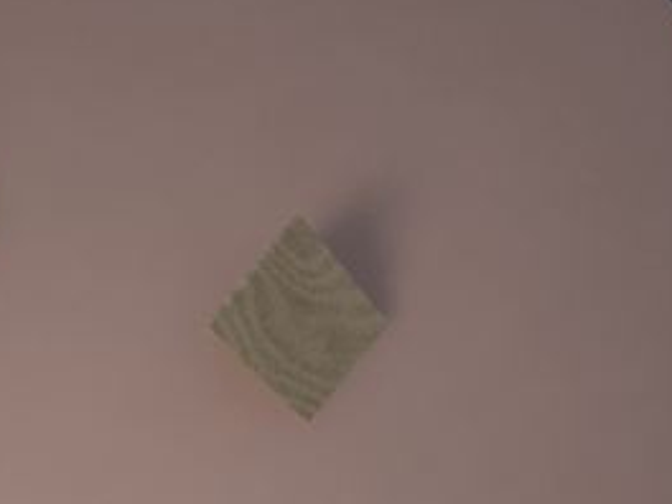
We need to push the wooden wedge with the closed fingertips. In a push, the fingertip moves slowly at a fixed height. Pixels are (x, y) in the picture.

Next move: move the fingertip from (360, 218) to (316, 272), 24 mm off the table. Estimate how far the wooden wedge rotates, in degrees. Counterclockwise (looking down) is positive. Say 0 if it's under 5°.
0
